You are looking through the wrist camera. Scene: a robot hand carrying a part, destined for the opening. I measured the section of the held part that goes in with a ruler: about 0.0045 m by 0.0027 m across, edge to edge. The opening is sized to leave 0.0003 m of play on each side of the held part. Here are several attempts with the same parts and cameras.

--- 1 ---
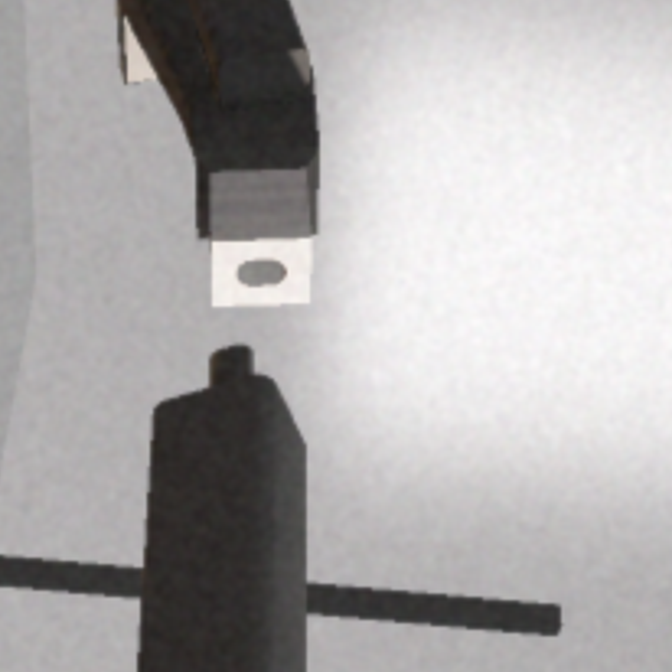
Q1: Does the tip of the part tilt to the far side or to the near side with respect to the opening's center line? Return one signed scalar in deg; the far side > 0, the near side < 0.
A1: 2
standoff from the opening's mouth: 15.6 mm

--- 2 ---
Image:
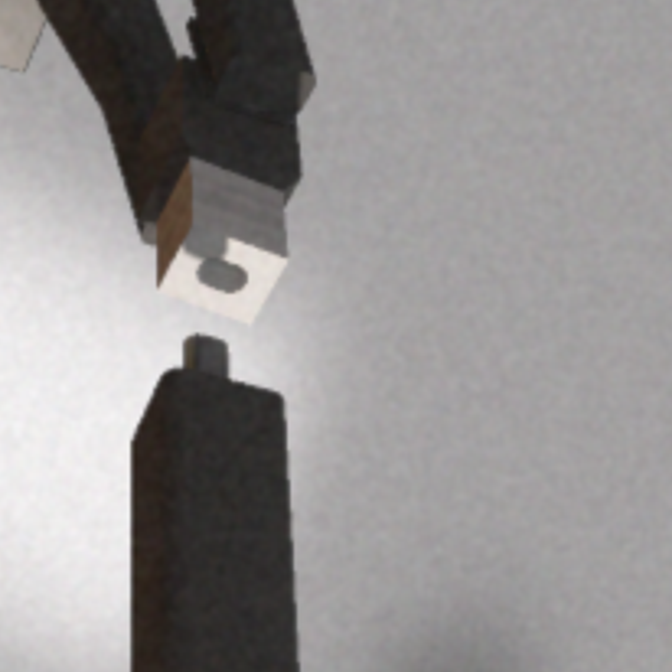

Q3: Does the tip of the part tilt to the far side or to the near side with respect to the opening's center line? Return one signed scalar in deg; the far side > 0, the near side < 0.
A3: -3
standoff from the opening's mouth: 6.3 mm

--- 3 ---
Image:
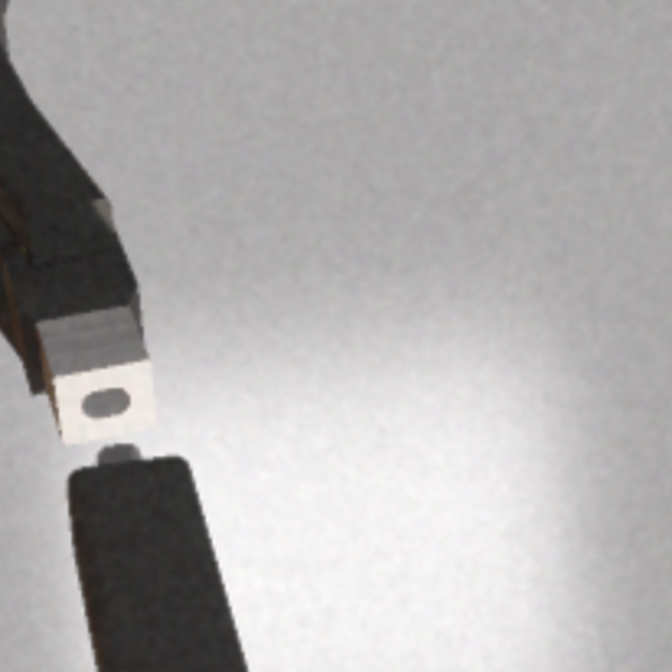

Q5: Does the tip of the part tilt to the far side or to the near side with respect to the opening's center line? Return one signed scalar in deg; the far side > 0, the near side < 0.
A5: 3
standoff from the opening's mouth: 7.8 mm

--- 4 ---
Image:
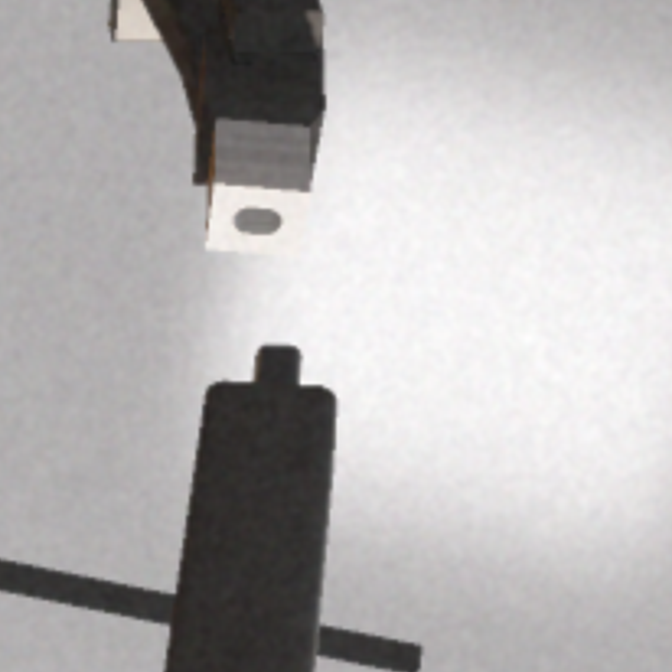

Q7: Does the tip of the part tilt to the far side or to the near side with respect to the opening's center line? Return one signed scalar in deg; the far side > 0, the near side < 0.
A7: 1
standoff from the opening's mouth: 23.5 mm

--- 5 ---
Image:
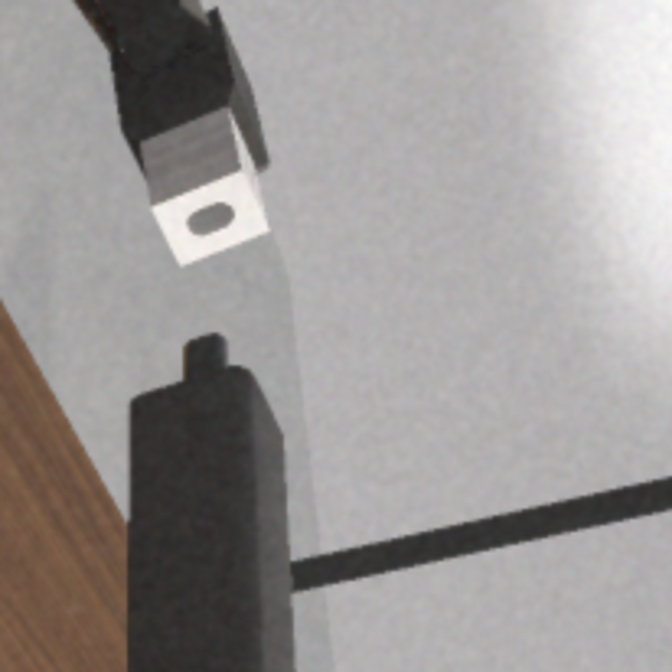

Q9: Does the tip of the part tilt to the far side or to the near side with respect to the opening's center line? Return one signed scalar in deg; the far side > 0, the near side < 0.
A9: 0
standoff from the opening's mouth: 21.6 mm
